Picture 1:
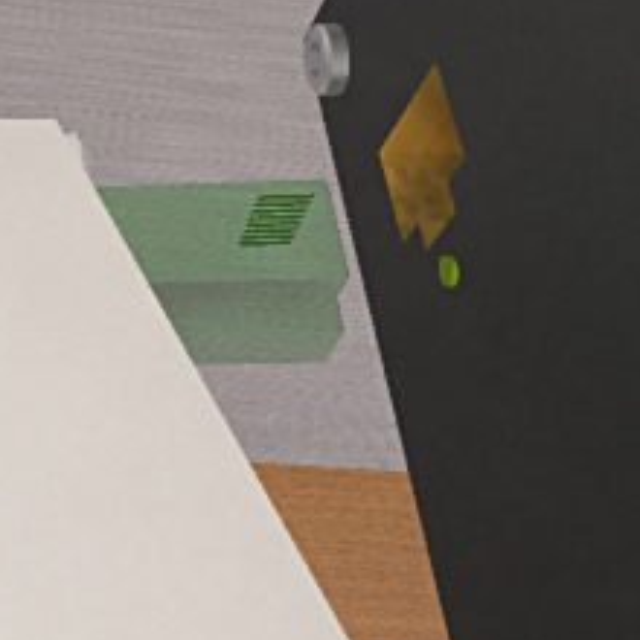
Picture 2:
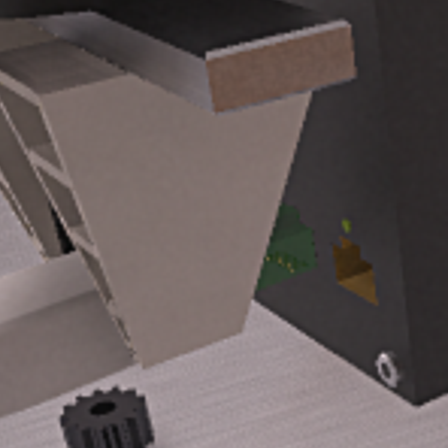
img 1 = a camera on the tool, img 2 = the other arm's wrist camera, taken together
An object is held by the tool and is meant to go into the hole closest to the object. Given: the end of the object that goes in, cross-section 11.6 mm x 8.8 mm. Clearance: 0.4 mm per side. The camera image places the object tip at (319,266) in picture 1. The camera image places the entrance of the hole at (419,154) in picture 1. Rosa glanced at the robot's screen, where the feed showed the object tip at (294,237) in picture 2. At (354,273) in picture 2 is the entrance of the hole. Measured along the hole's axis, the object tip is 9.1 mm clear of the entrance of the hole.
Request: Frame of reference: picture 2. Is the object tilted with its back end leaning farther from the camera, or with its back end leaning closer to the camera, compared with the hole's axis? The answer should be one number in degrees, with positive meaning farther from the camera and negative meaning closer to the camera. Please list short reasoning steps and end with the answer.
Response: Tip at (294,237)
30 mm back along its center line: (123,301)
If it were straight, that would be at (117,296)
The difference has a component of 3.6 px closer to the camera
At about 1.95 px/mm, that's 3.6 / 1.95 = 1.8 mm
Its back end leans asin(1.8 / 30) = 3° that way, so its tip points farther from the camera
So: -3

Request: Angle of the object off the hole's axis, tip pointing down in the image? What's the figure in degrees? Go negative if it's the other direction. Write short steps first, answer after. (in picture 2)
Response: Tip at (294,237)
30 mm back along its center line: (123,301)
If it were straight, that would be at (117,296)
The difference has a component of 6.2 px down in the image
At about 6.99 px/mm, that's 6.2 / 6.99 = 0.9 mm
Its back end leans asin(0.9 / 30) = 2° that way, so its tip points up in the image
So: -2

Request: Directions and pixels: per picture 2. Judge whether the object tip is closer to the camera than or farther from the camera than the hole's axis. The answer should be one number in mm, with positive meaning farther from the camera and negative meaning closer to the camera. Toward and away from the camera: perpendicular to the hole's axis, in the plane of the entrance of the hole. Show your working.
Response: Picture 2: tip at (294,237), hole at (354,273)
Picture 1: tip at (319,266), hole at (419,154)
Let g be the gap along the axis, d the offset away from picture 2's camera, and s the offset downward in picture 2
s ≈ -8.7 mm
In picture 2 it looks 6.8 mm out along the axis: 0.89 g + 0.45 d + 0.01 s = 6.8
In picture 1 it looks 7.1 mm across the axis (down is positive): -0.82 d - 0.57 s = 7.1
Solving: g = 9.1 mm, d = -2.6 mm
So: -2.6

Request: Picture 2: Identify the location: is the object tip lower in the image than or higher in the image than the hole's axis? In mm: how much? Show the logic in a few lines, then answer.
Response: Tip at (294,237), hole at (354,273)
Gap along the axis ≈ 9.1 mm
Pushed straight in, it lands at (343,220)
Its miss has a component of 53.6 px up in the image
Scale that way ≈ 6.18 px/mm
Offset = 53.6 / 6.18 = 8.7 mm
So: higher, 8.7 mm

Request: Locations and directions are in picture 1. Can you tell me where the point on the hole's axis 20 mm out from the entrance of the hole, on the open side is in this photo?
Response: (129,154)

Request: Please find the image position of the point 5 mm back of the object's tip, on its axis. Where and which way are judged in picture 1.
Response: (241,268)

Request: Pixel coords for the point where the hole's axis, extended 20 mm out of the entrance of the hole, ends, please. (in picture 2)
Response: (247,312)

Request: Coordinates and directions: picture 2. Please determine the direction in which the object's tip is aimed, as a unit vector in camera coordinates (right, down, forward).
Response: [0.75, -0.39, 0.53]

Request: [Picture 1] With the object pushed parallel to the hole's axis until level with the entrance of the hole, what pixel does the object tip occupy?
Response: (460,266)

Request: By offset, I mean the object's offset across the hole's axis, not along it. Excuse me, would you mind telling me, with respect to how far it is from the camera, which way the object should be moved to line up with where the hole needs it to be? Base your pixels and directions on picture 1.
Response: Farther from the camera

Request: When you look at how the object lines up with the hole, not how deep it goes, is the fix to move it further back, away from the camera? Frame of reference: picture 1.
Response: Yes

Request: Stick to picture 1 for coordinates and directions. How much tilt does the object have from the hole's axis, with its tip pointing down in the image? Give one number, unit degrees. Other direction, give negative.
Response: -2

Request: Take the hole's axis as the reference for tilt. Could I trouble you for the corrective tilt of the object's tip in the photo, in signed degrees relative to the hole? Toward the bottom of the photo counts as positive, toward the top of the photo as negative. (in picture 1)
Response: +2°
